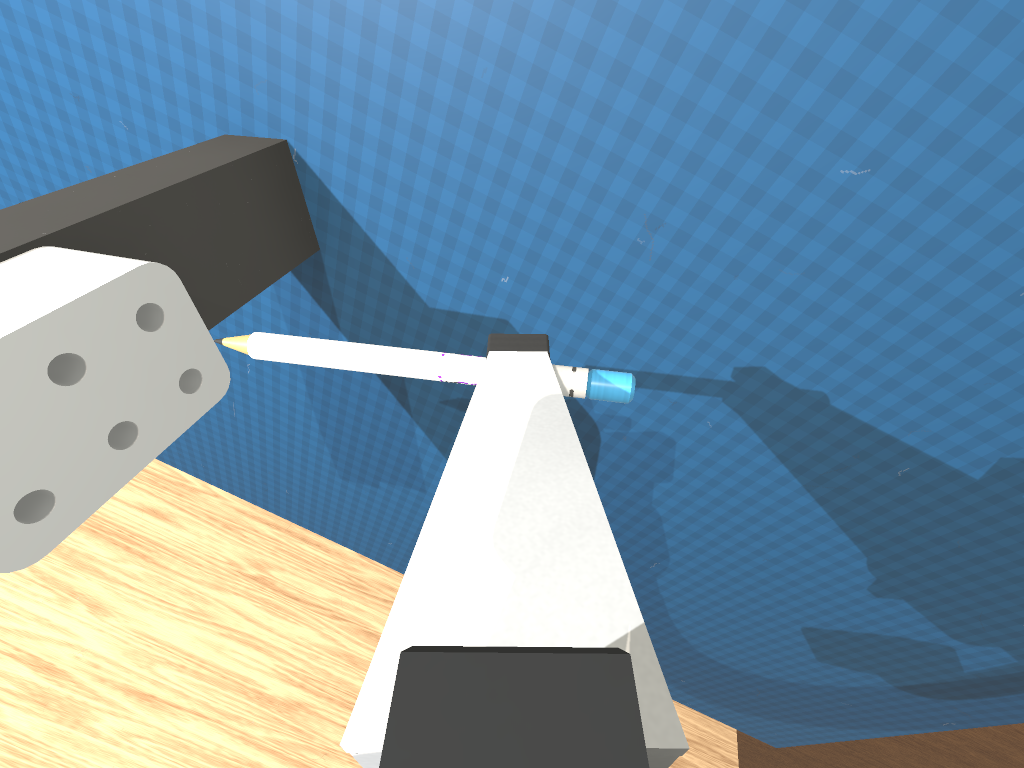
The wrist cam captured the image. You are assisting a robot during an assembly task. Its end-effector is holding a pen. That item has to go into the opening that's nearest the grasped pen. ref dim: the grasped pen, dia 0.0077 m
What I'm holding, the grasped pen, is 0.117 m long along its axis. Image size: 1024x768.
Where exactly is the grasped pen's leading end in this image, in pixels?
[214, 340]
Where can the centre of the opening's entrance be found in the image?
[150, 317]
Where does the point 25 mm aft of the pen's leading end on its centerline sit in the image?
[295, 350]
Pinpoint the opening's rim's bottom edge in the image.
[147, 331]
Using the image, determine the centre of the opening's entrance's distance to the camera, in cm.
17.2 cm
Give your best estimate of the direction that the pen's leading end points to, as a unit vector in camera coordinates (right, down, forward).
[-0.98, -0.12, 0.13]
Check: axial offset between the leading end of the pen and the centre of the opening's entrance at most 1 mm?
no
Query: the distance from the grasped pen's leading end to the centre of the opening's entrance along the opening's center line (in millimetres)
22 mm
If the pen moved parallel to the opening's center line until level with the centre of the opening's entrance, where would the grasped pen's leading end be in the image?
[154, 329]
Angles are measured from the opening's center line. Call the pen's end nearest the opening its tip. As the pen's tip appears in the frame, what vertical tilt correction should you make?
Tip tilted up
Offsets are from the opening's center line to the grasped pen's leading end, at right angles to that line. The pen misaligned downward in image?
Yes
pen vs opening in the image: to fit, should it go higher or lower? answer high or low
high
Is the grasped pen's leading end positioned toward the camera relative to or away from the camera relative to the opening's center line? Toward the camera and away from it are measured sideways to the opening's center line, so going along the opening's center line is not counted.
away
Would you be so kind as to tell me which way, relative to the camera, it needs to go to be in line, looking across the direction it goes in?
Toward the camera
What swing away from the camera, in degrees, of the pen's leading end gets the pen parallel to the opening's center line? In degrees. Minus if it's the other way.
4
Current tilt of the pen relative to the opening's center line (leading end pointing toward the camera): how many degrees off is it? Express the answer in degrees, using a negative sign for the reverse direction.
4
